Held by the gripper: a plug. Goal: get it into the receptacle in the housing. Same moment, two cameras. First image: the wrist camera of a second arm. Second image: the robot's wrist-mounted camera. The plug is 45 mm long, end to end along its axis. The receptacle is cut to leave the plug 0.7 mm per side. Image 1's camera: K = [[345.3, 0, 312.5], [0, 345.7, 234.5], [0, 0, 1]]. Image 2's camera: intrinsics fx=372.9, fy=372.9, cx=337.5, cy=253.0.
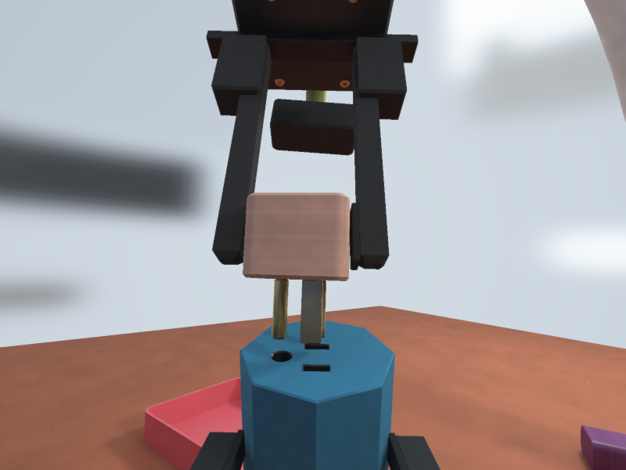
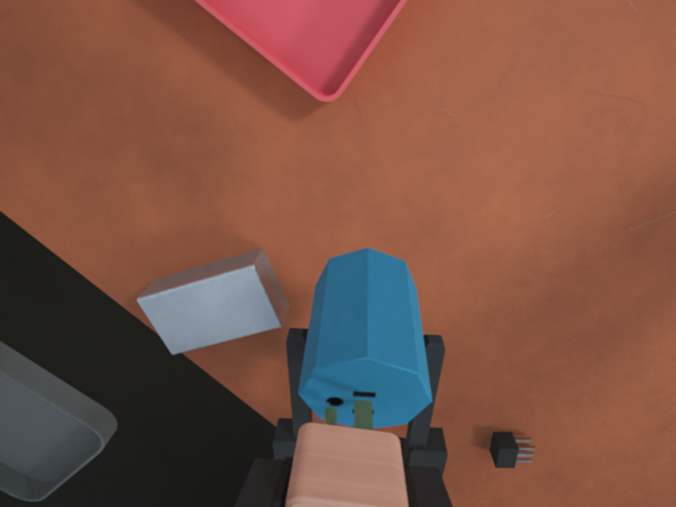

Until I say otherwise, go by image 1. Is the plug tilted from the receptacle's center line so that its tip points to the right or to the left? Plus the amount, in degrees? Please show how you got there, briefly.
Tip at (297, 339)
30 mm back along its center line: (300, 245)
If it were straight, that would be at (297, 247)
The difference has a component of 3.4 px to the right
At about 3.16 px/mm, that's 3.4 / 3.16 = 1.1 mm
Its rear end leans asin(1.1 / 30) = 2° that way, so its tip points to the left
Final answer: 2° left
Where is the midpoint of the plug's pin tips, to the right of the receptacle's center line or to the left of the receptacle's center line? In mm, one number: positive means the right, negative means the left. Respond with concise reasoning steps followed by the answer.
Tip at (297, 339), receptacle at (300, 356)
Gap along the axis ≈ 5.0 mm
Pushed straight in, it lands at (297, 353)
Its miss has a component of 3.1 px to the left
Scale that way ≈ 3.14 px/mm
Offset = 3.1 / 3.14 = 1.0 mm
Final answer: -1.0
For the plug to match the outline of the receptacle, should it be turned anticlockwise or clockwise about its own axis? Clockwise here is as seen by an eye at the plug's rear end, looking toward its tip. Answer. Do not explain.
anticlockwise
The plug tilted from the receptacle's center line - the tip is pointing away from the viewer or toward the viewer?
toward
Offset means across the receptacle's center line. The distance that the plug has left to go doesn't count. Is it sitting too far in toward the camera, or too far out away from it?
Too far out away from it
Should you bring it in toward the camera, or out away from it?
In toward the camera
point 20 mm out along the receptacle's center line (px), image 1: (300, 296)
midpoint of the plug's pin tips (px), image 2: (346, 412)
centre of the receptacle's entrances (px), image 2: (350, 402)
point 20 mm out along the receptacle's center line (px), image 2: (347, 457)
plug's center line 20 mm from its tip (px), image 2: (345, 459)
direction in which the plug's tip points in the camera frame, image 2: [0.05, -0.35, 0.93]
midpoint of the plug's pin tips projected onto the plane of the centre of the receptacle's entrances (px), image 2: (347, 400)
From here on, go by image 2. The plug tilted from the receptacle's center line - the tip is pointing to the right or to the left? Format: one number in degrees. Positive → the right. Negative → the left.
-1
